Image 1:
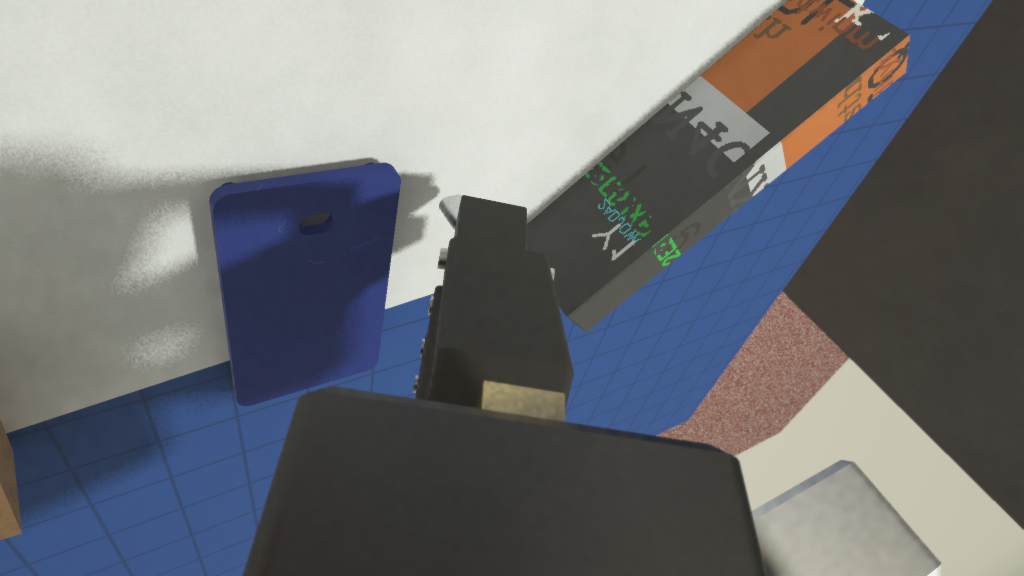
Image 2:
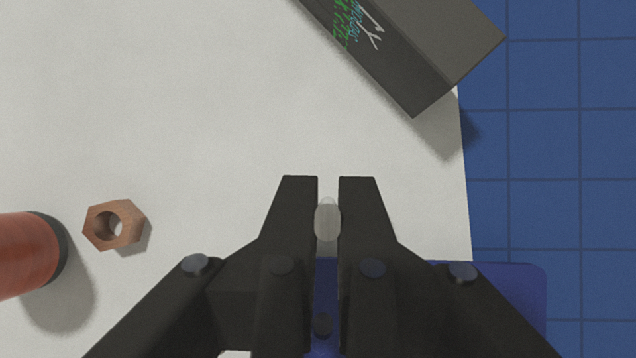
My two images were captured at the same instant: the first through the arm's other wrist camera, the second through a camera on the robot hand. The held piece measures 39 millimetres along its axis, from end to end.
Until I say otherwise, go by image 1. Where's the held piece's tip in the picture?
[451, 202]
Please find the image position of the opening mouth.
[316, 224]
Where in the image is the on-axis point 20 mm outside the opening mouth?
[344, 277]
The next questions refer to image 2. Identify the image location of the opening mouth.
[323, 326]
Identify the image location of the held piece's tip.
[327, 208]
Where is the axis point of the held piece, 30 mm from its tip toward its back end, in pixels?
[327, 217]
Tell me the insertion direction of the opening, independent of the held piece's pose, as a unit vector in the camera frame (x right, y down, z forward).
[0.04, 0.01, 1.00]
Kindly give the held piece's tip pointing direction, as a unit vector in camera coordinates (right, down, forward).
[0.04, 0.01, 1.00]
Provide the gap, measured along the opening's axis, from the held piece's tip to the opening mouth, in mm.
0.2 mm
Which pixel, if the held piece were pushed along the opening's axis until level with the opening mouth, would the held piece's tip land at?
[327, 208]
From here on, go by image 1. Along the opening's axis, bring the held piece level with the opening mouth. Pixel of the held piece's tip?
[451, 202]
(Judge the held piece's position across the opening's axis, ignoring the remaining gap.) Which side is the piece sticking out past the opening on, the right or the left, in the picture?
right
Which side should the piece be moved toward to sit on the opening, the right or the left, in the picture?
left
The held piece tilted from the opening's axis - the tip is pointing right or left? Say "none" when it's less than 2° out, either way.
none
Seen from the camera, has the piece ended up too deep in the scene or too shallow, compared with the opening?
Too deep
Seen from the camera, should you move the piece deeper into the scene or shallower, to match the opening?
Shallower
